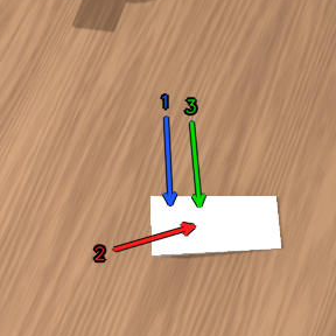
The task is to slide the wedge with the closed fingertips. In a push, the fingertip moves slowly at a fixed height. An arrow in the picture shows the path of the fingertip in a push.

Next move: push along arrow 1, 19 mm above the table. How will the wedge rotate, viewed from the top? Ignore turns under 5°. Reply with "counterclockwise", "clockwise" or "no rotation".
counterclockwise

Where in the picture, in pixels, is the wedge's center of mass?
[201, 225]

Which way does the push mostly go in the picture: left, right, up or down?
down

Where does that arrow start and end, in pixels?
From [166, 117] to [170, 203]
